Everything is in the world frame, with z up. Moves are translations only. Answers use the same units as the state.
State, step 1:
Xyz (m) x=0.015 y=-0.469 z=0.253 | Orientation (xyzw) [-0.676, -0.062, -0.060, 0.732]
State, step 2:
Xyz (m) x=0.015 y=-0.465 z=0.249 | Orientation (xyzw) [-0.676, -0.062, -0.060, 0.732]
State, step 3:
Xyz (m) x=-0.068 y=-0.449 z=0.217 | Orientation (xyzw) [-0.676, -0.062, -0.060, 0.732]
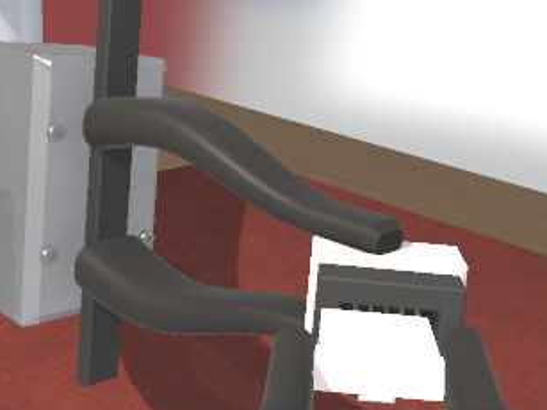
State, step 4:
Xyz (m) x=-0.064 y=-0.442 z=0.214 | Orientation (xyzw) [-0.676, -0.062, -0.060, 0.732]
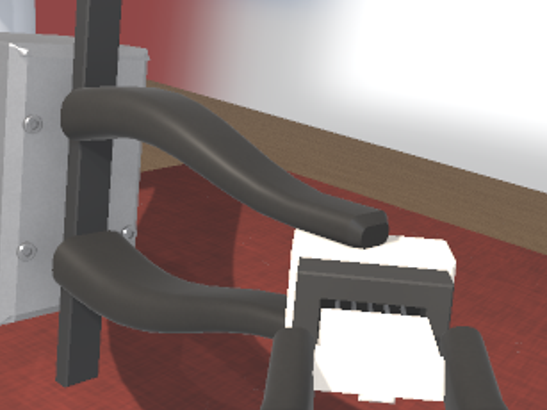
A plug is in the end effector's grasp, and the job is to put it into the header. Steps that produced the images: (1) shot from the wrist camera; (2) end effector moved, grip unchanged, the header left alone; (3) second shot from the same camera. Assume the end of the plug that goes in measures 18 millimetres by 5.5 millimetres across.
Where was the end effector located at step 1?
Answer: x=0.015 y=-0.469 z=0.253
